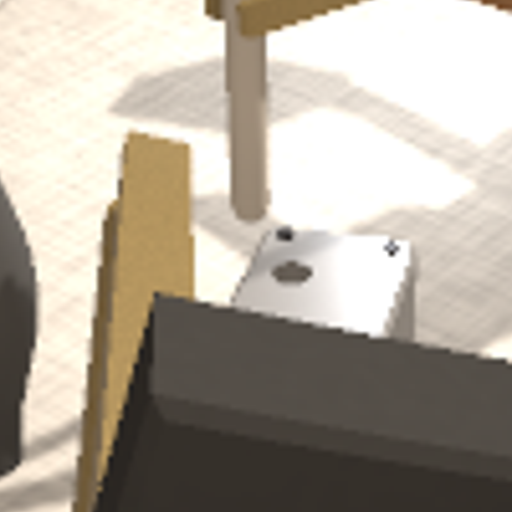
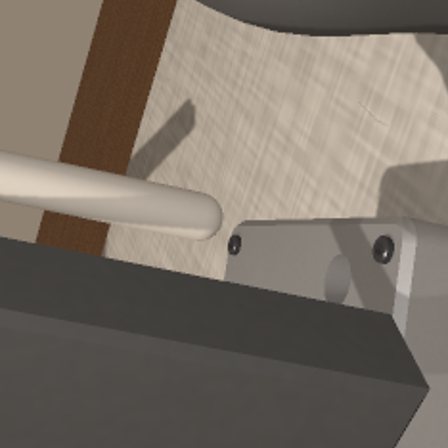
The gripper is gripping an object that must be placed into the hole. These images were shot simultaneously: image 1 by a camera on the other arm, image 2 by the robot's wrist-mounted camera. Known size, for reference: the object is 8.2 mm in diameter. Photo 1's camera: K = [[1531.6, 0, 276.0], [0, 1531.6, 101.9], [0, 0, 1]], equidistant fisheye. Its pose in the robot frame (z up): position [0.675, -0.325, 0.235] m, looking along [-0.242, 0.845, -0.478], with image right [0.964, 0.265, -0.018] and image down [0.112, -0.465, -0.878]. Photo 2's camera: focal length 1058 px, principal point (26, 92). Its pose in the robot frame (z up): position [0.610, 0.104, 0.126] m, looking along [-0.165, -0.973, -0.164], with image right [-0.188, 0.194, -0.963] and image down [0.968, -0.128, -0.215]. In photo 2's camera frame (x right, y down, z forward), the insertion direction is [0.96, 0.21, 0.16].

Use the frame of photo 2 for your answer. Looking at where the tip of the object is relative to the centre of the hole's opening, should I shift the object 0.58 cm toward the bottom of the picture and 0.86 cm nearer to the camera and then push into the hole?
Yes. It's already straight, so go ahead.
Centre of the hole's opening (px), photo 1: (291, 273)
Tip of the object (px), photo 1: (251, 219)
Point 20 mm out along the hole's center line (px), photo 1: (290, 196)
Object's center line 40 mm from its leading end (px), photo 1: (245, 48)
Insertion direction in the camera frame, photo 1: [0.02, 0.88, 0.48]
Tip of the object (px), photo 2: (220, 221)
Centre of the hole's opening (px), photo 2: (337, 280)
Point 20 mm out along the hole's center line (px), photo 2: (223, 257)
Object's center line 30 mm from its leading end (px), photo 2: (50, 185)
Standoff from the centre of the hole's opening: 1.83 cm
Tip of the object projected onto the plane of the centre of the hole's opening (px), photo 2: (319, 241)
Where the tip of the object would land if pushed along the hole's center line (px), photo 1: (253, 290)
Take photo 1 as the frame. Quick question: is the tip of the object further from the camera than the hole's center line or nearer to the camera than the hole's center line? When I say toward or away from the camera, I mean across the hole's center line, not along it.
Nearer
